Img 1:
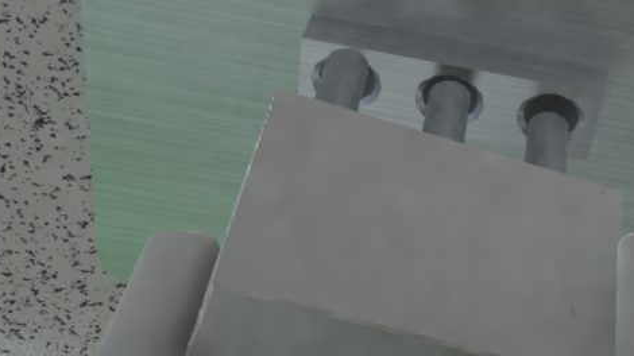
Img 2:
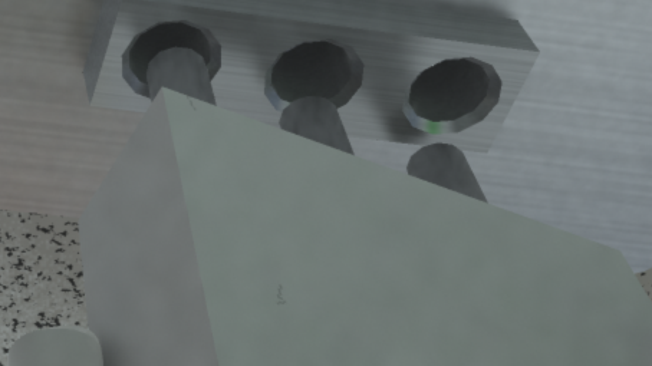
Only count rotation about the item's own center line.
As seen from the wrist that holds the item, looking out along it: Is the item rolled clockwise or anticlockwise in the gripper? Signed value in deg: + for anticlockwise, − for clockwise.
-24
